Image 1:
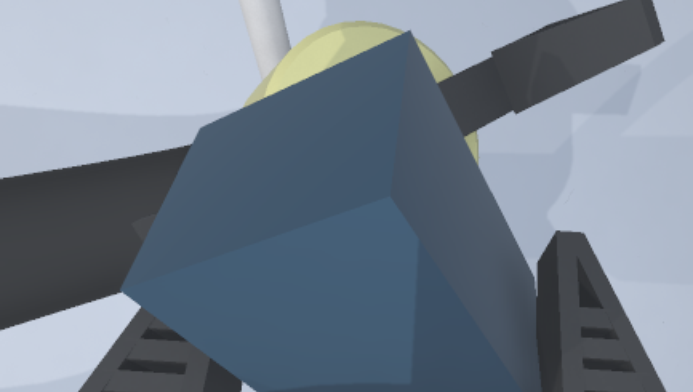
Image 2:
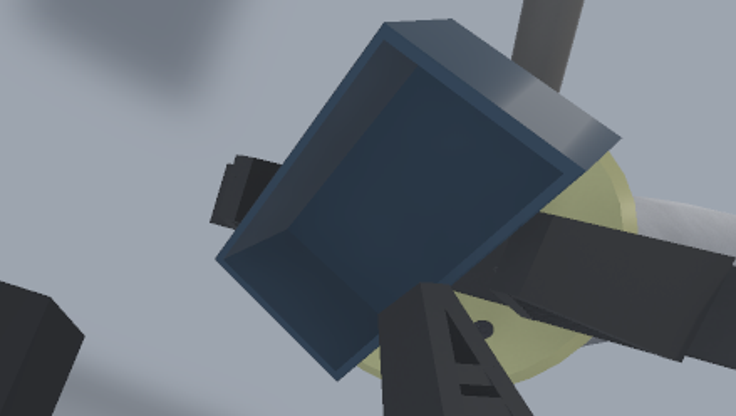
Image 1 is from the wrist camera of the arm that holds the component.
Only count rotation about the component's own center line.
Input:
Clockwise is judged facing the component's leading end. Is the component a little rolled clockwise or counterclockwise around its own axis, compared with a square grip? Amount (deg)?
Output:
Clockwise, 29 degrees

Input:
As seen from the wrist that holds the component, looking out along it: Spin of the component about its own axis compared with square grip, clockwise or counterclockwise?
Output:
Counterclockwise

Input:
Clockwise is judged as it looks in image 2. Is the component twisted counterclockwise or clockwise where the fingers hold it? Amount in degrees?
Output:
Clockwise, 29 degrees

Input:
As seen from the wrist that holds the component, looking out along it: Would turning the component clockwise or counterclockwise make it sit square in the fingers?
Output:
Clockwise
